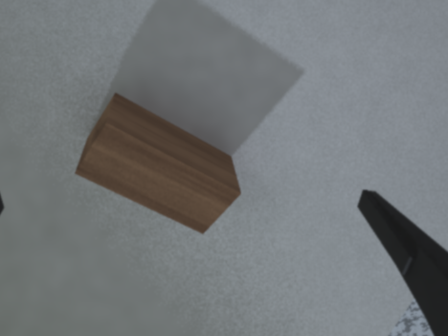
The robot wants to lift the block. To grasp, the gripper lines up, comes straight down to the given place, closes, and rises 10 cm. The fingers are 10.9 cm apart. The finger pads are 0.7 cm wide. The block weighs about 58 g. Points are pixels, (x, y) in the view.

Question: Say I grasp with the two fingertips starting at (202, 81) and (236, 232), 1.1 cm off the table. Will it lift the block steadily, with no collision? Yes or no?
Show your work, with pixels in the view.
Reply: Way in: clear.
The fingers overlap it by 2.3 cm from their tips.
They meet a corner or a slope.
That's too steep for friction to hold.
Answer: No
